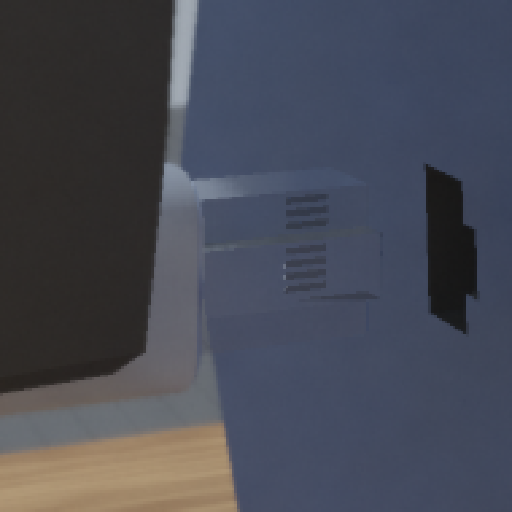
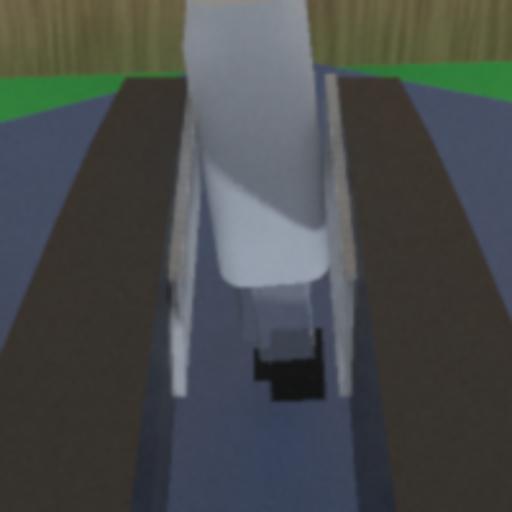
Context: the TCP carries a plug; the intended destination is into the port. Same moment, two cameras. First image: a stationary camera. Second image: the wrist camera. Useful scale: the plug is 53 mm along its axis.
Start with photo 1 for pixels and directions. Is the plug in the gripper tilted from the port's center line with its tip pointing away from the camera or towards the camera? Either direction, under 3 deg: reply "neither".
away

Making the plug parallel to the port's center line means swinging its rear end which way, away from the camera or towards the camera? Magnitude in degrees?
away, 4 deg

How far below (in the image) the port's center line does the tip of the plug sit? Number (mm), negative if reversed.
-1

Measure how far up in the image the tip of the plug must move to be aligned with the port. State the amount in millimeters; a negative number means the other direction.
-1

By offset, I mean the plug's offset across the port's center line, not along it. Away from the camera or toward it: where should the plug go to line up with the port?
Away from it

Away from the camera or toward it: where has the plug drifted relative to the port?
Toward it
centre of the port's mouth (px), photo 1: (445, 248)
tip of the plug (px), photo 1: (350, 249)
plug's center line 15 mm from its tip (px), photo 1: (169, 269)
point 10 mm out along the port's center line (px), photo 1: (327, 266)
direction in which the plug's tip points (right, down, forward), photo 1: [0.88, -0.03, 0.48]
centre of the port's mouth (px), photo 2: (297, 363)
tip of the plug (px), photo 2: (286, 323)
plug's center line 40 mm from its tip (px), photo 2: (252, 70)
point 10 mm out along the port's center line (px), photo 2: (295, 306)
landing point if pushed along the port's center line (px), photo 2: (288, 372)
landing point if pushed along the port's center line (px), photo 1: (451, 234)

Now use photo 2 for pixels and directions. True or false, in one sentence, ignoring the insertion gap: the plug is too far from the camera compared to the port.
False, it is not too far from the camera.

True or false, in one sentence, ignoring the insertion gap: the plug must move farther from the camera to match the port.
True, it must move farther from the camera.

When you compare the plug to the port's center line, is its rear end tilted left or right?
left

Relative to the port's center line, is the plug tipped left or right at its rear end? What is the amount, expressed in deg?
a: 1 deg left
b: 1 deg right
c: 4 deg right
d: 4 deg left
d
